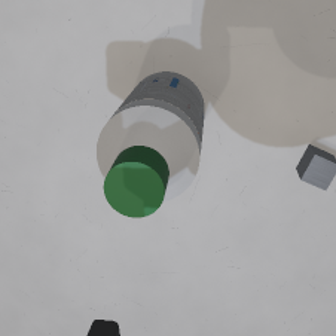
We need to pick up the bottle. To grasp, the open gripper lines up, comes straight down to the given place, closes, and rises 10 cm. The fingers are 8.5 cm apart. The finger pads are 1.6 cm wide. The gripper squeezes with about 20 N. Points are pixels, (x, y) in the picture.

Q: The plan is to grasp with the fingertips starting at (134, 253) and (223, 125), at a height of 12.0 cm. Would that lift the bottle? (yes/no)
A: no
